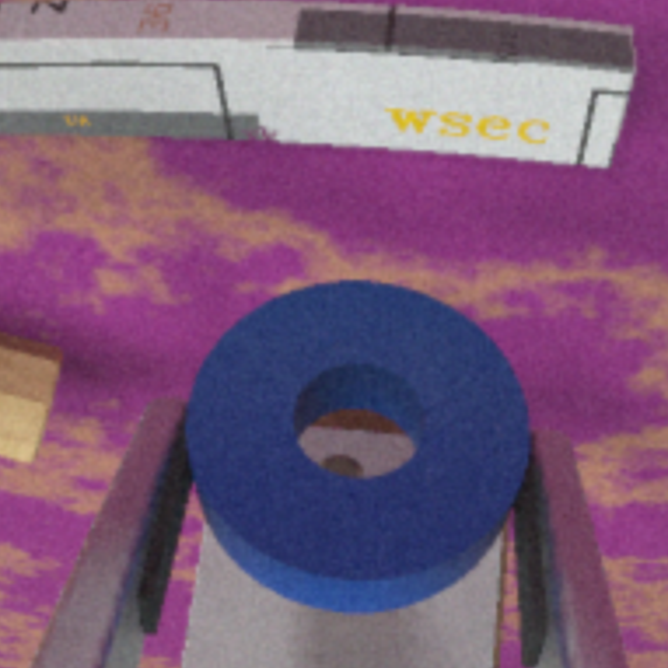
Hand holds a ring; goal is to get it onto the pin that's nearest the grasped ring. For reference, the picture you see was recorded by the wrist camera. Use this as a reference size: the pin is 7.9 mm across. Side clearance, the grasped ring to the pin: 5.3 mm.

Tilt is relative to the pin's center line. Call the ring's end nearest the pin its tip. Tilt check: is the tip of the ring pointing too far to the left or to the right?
left

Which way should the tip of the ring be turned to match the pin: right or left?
Right

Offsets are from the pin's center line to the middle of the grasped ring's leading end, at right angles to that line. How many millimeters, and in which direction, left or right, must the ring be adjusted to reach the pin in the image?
2.7 mm, left

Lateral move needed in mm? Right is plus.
-2.7 mm

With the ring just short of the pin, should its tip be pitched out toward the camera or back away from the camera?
Back away from the camera

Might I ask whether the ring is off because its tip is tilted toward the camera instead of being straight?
Yes

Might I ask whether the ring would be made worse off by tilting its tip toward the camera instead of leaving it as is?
Yes
